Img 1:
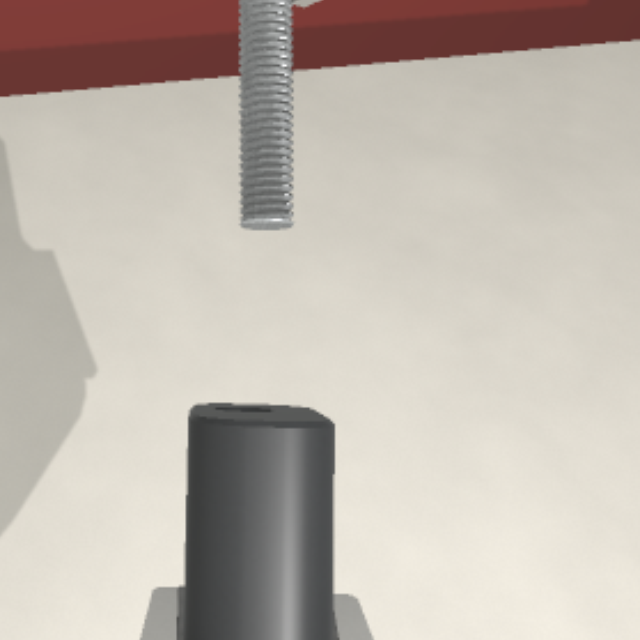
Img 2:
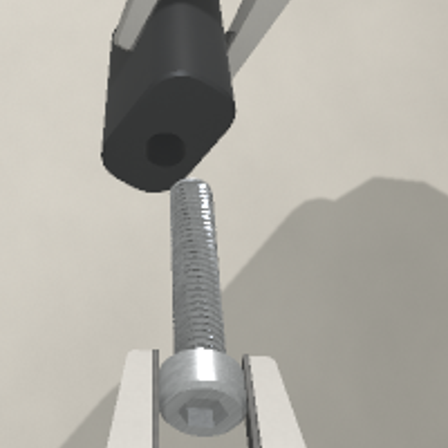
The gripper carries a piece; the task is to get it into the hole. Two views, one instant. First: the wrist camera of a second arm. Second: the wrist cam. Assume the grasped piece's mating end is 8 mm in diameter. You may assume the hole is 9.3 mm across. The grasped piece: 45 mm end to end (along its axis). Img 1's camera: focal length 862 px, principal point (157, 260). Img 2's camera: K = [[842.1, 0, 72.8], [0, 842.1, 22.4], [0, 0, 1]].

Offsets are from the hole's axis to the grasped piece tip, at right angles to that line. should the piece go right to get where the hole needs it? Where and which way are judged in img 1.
no

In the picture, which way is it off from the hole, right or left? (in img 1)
right

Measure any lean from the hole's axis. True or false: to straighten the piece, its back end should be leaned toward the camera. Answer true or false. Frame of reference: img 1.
true

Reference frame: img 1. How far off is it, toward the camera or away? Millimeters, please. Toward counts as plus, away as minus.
+10.9 mm

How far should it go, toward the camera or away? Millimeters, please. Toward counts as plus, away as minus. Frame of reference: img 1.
-10.9 mm

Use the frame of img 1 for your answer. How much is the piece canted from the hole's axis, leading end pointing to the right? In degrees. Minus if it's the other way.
+1.2

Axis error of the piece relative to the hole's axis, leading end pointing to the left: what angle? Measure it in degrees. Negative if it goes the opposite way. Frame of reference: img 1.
-1.2

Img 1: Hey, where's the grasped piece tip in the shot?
(266, 226)

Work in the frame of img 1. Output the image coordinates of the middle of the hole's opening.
(244, 409)

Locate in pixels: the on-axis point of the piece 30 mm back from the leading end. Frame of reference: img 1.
(265, 25)

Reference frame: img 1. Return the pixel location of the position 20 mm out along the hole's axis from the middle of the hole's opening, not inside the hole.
(246, 278)

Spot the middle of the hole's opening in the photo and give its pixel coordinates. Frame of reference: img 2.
(165, 150)

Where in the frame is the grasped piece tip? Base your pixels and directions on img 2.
(191, 192)

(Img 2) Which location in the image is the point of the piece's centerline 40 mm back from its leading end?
(201, 381)

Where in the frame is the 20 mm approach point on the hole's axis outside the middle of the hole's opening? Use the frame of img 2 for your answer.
(166, 211)

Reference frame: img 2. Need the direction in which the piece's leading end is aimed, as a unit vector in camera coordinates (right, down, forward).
[0.08, -0.51, 0.86]

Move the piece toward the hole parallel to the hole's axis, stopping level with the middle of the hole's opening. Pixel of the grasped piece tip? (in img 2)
(186, 110)

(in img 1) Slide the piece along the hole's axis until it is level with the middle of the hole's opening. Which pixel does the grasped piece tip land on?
(263, 415)

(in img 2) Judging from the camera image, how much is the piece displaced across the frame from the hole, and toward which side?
4.8 mm toward the right

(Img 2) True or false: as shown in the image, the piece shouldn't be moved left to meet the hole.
False
